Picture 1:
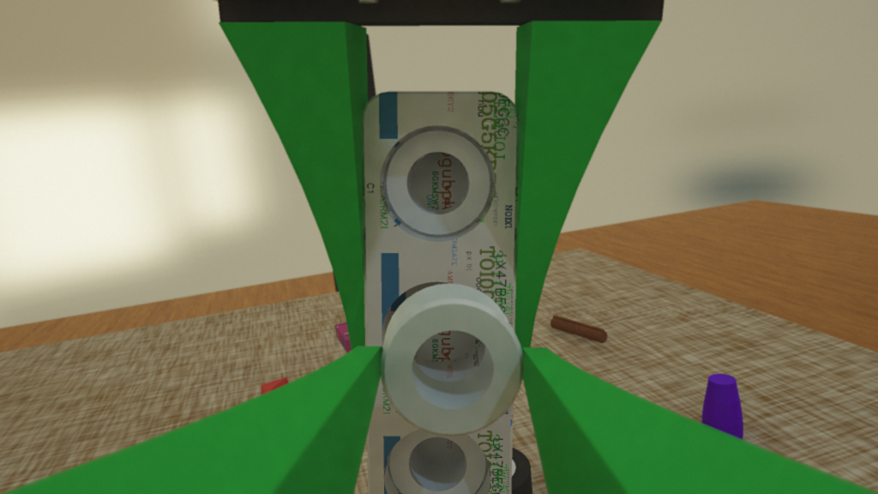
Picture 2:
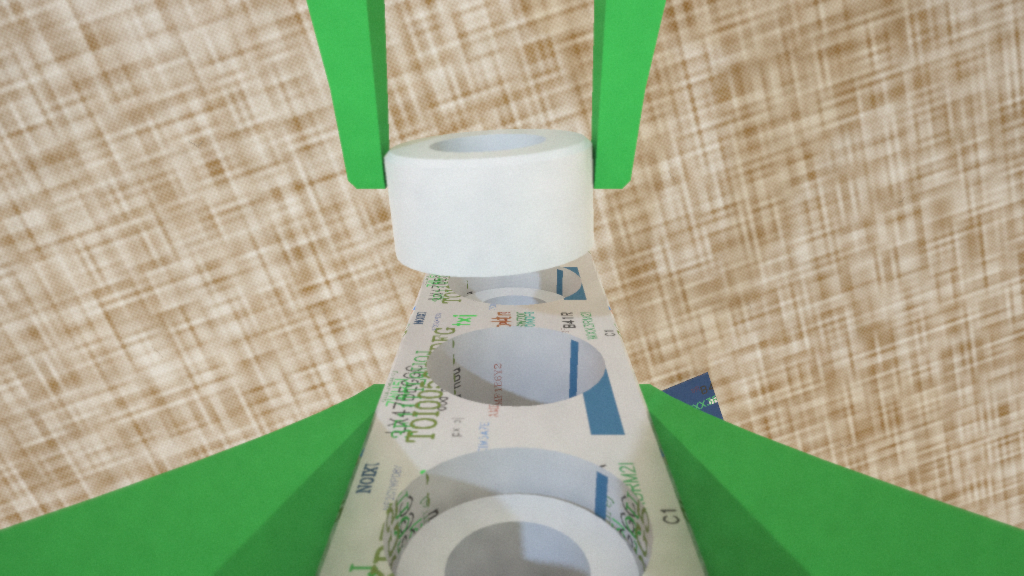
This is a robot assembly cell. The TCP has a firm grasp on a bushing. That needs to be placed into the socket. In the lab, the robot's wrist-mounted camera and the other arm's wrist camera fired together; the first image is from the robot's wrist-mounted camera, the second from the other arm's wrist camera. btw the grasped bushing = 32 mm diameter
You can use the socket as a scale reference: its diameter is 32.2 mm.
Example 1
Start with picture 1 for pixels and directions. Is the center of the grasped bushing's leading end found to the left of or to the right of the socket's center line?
Right

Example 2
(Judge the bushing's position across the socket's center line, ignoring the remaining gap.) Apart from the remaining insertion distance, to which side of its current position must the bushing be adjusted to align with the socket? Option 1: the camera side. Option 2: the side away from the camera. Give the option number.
2

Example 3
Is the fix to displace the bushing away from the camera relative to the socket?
Yes

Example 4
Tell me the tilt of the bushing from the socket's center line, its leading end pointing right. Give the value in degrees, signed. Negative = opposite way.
-3.5

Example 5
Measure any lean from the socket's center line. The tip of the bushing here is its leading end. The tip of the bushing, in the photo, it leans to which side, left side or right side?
left

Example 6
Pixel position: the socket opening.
(437, 336)

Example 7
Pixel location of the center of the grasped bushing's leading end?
(448, 346)

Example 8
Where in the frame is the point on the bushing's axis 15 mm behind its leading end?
(452, 367)

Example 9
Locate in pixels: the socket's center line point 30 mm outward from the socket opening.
(434, 374)

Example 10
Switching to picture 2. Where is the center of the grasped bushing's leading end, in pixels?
(495, 244)

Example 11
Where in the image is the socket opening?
(515, 361)

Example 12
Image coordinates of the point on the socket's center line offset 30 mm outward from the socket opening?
(516, 198)

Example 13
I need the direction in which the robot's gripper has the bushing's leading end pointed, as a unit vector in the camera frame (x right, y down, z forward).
[0.06, 0.94, 0.34]

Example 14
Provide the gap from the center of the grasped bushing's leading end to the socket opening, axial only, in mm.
23.4 mm

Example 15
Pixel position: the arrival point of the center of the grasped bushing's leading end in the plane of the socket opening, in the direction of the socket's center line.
(496, 373)

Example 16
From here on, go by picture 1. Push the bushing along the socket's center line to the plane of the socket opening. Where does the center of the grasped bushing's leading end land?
(449, 320)
